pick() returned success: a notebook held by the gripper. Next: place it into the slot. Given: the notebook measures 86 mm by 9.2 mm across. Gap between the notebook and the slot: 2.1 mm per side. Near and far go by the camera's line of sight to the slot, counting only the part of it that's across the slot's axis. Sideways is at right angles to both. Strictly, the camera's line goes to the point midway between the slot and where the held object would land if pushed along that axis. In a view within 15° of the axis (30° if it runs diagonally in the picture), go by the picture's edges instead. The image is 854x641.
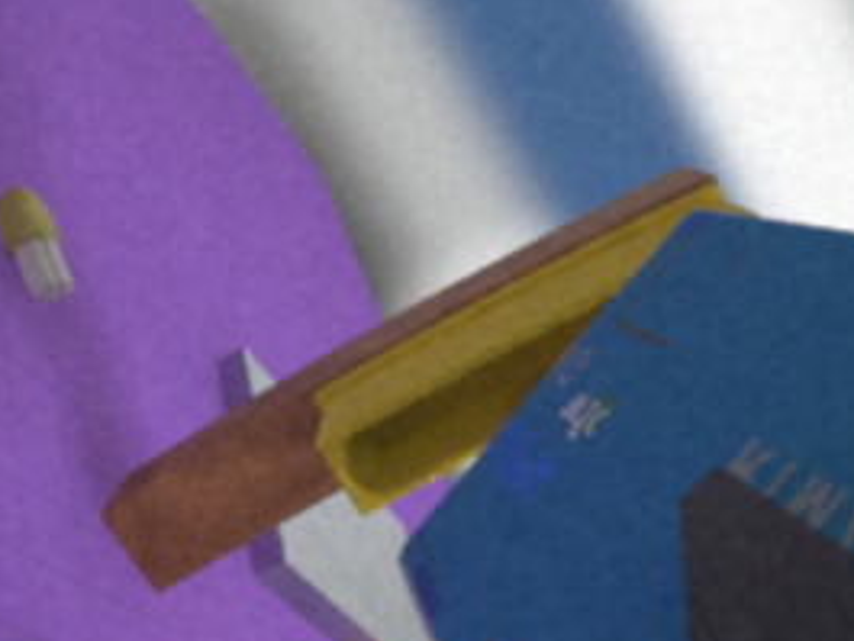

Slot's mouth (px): [556, 365]
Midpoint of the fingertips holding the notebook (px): [754, 535]
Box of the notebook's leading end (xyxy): [399, 208, 721, 575]
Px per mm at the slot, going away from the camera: 5.1
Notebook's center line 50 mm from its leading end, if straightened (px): [611, 494]
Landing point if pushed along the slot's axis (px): [556, 381]
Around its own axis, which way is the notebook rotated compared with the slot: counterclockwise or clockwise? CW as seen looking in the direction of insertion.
Counterclockwise
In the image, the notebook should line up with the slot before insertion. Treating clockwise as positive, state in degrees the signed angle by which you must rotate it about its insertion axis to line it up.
+20°
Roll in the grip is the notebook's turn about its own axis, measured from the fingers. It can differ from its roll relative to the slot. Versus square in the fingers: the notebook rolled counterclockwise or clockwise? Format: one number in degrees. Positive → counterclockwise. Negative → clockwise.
0
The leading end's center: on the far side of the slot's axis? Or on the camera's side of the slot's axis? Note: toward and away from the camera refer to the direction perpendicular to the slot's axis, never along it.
Far side
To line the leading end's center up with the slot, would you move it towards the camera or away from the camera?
Towards
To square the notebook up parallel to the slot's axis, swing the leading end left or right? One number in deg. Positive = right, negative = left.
10
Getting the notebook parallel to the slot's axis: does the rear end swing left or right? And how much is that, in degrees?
Left, 10°
